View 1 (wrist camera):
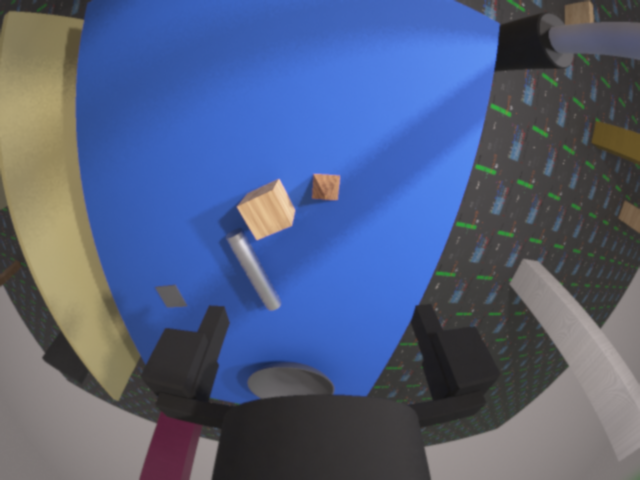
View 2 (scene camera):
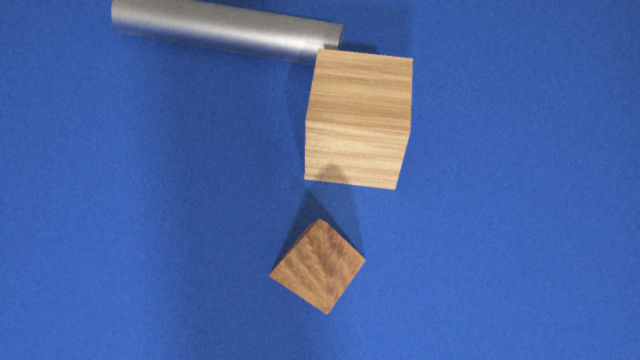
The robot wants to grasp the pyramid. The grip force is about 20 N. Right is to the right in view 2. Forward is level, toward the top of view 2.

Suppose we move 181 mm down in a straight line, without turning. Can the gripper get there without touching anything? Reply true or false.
true
